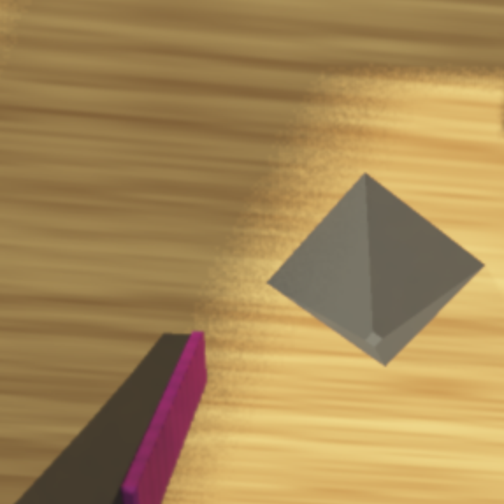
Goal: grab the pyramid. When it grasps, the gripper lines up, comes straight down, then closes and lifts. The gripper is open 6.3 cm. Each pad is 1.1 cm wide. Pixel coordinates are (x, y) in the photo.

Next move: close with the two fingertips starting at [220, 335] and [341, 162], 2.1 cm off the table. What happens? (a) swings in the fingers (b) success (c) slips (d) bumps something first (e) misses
e
